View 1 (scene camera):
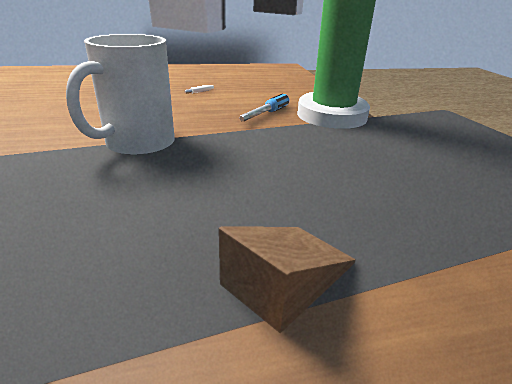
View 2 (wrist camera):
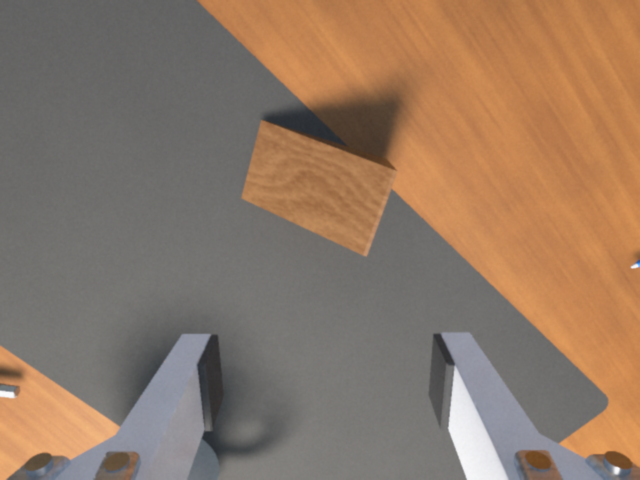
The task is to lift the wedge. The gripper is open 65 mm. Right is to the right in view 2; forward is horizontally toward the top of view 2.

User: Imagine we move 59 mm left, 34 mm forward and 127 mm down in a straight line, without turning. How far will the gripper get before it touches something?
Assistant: About 131 mm
